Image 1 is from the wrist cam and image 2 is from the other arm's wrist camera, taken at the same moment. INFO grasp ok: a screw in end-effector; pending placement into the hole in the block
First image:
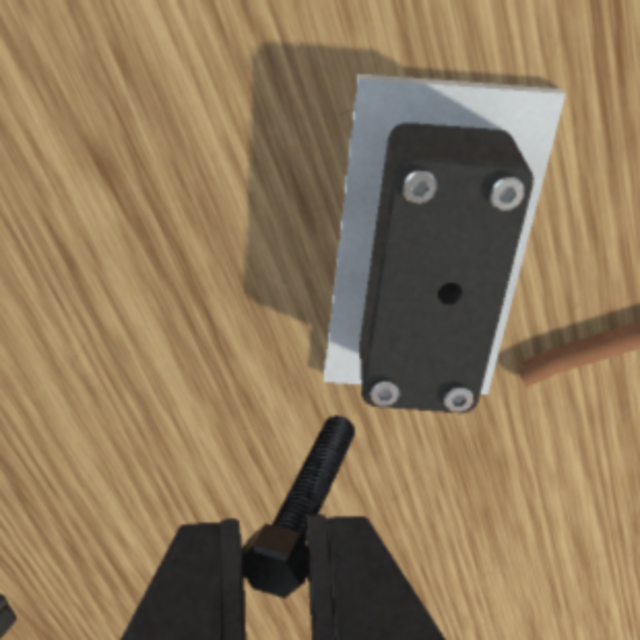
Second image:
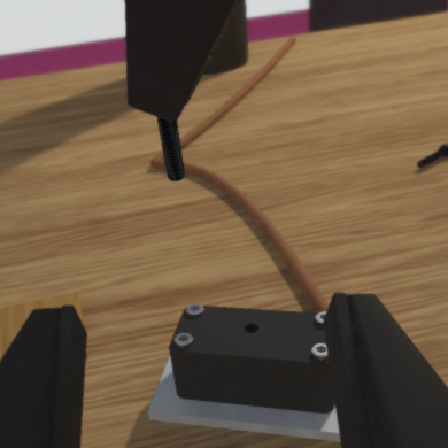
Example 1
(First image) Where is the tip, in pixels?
[339, 428]

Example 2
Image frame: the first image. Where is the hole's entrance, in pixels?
[450, 293]

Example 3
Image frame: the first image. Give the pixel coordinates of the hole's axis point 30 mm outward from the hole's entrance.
[466, 361]

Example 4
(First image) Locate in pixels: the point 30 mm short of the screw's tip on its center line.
[270, 571]

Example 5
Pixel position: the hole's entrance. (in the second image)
[251, 328]

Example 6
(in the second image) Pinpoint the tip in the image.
[176, 176]

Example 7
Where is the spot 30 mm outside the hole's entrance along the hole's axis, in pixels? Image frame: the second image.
[247, 261]

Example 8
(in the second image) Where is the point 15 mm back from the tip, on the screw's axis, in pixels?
[169, 131]

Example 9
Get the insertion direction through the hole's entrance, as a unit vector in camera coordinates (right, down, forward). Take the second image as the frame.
[0.10, 0.81, 0.58]

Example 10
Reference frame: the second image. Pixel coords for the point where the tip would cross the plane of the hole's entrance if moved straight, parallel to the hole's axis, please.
[202, 375]

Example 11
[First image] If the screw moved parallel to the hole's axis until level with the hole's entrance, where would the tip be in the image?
[337, 229]

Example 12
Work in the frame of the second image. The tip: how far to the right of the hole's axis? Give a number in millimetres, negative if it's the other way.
-19.1

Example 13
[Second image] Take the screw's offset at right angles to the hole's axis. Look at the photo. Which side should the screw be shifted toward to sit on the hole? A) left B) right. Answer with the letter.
B

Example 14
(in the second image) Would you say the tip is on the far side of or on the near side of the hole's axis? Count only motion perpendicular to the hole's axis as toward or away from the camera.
near side

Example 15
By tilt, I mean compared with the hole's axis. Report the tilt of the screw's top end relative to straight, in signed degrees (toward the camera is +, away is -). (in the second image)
+17°

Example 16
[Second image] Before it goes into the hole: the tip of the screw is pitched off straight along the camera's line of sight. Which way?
Away from the lens

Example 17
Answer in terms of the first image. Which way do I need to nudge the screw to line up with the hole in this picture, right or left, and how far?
Right, 22.2 mm

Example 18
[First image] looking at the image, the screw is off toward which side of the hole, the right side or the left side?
the left side

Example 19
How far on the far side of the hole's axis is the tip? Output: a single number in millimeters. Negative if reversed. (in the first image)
-19.6

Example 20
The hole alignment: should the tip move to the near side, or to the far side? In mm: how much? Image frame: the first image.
far side, 19.6 mm
